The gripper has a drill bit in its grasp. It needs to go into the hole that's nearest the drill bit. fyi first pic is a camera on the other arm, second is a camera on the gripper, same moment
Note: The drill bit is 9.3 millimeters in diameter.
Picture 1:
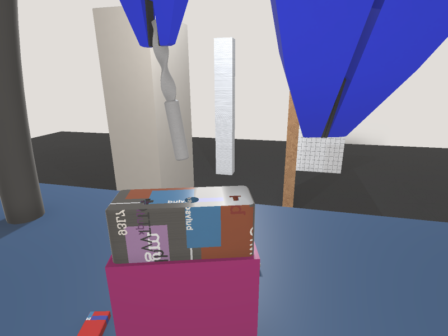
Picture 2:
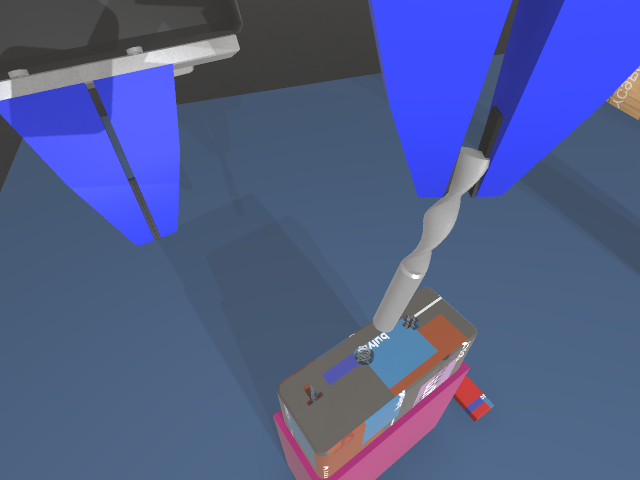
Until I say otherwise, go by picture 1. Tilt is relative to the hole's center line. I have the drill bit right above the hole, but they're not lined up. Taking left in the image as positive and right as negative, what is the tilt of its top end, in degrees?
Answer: 8°
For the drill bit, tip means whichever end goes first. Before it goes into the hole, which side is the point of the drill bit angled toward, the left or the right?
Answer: It's angled toward the right.
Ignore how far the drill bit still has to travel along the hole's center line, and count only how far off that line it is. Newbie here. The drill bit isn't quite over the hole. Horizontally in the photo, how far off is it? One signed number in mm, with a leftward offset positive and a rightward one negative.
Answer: +4.8 mm
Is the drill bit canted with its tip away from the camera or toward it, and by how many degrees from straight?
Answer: Tip toward the camera, 7°
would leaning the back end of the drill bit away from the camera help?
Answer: no
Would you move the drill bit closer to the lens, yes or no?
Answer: Yes
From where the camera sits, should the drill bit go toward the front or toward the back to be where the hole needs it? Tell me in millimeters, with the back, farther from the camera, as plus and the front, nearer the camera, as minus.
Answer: -3.8 mm
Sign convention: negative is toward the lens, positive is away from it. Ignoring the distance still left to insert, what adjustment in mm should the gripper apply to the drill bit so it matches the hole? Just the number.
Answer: -3.8
